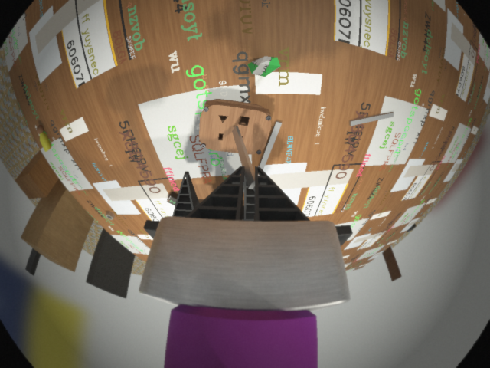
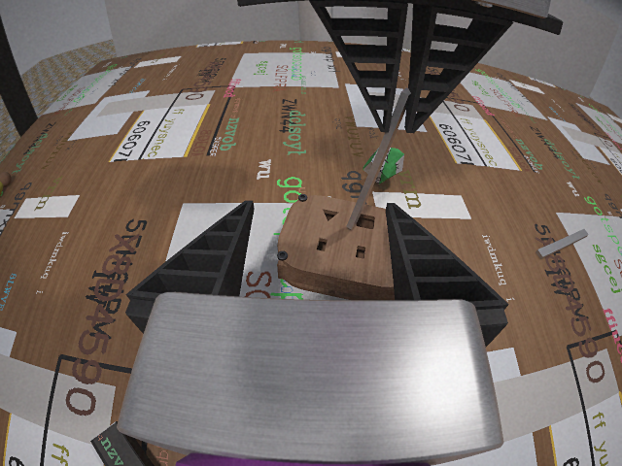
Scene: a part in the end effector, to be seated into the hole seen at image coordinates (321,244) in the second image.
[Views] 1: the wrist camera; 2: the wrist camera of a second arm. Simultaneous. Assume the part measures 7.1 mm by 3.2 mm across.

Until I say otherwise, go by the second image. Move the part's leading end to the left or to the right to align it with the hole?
Left
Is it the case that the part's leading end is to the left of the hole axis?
No
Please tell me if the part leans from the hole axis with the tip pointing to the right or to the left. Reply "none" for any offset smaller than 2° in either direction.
Left
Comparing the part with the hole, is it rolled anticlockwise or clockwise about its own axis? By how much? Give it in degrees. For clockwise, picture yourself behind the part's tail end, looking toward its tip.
Clockwise, 19.7°
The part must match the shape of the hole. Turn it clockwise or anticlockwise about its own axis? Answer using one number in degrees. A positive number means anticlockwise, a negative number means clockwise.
19.7
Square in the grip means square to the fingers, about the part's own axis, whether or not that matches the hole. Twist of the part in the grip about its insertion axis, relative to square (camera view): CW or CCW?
CW
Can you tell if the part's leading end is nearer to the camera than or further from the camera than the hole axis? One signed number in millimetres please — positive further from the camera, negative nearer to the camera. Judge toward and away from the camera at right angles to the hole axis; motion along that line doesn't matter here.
13.4
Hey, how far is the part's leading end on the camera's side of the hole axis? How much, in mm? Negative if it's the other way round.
-13.4
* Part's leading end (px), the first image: [235, 128]
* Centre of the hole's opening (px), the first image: [220, 137]
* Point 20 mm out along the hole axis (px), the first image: [219, 147]
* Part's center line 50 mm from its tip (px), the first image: [244, 157]
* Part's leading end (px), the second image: [351, 224]
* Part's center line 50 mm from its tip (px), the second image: [382, 152]
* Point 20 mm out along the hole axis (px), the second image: [324, 219]
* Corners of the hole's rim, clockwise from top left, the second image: [319, 237], [327, 239], [324, 250], [316, 249]
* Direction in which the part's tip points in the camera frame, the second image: [-0.19, 0.62, 0.76]
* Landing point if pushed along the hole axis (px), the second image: [350, 229]
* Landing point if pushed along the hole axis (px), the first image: [235, 127]
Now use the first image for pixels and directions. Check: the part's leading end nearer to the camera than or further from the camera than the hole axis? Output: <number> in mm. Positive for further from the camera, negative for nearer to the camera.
-13.2
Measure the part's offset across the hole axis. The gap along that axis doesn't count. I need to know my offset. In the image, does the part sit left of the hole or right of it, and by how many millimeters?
Right of it, 14.3 mm
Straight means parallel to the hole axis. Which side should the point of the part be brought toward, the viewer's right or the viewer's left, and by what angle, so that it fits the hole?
The viewer's right, 8.2°
